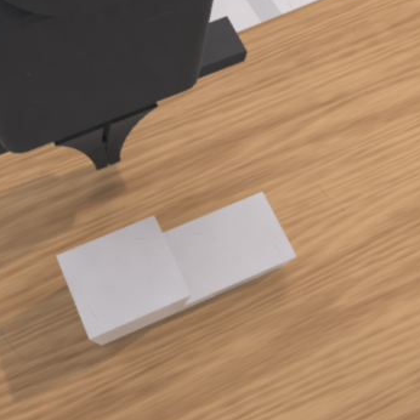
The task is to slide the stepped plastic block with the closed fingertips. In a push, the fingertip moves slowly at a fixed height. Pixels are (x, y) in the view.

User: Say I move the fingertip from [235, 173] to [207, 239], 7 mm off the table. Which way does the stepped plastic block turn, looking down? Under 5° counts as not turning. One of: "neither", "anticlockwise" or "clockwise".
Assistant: clockwise

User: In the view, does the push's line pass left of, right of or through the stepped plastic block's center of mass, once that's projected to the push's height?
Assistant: Right of it

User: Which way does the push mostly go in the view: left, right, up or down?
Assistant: down
